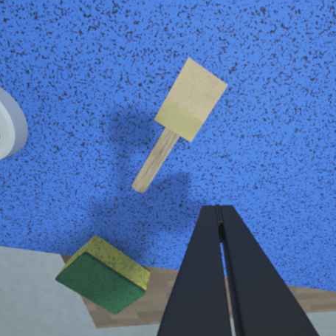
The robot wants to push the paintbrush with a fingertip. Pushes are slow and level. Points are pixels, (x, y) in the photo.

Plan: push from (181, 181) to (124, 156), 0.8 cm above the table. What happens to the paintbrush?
It slides, and turns clockwise by about 30° (seen from above).
